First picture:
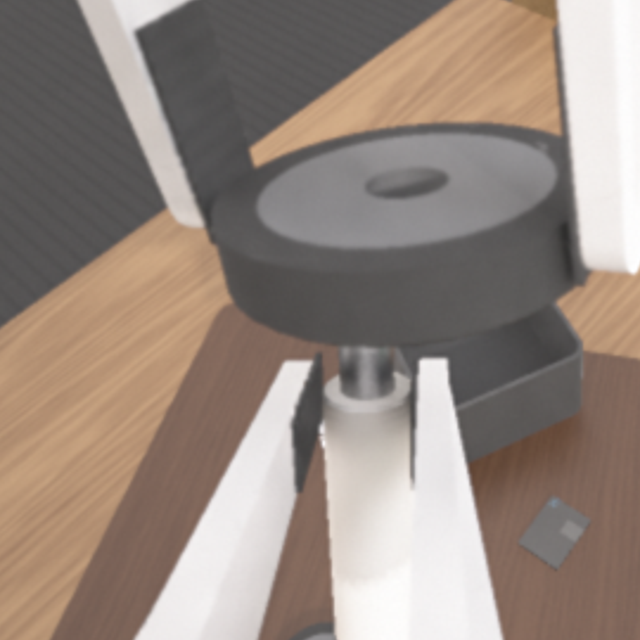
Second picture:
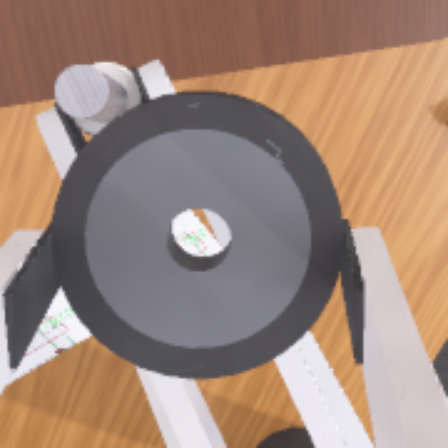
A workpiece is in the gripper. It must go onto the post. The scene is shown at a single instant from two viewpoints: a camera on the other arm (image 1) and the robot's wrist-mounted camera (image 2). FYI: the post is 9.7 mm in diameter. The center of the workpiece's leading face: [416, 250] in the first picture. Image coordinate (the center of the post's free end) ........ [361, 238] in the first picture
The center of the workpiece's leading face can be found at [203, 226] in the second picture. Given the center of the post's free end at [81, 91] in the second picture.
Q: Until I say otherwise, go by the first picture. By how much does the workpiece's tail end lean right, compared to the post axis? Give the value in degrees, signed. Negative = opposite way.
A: -6
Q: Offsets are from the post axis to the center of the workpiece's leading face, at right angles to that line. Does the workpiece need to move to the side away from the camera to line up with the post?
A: Yes
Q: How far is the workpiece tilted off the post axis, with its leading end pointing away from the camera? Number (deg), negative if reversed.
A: +7
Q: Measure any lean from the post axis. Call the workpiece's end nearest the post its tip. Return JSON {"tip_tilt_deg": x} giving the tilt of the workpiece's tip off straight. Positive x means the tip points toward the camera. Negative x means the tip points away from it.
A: {"tip_tilt_deg": -7}
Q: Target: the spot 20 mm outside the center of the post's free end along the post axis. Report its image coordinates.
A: [356, 117]
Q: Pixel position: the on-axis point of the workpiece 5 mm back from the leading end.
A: [411, 215]
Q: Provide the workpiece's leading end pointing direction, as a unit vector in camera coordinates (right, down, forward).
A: [0.09, 0.89, 0.46]
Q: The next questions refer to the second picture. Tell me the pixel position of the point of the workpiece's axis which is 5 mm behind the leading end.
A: [200, 233]
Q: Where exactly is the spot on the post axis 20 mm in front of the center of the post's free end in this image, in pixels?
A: [59, 81]
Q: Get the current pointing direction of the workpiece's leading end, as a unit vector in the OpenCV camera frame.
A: [-0.04, -0.14, 0.99]
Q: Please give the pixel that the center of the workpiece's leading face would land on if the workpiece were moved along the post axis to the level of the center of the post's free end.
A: [205, 223]
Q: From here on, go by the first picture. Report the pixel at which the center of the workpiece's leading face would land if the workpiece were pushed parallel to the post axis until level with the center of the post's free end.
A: [417, 307]
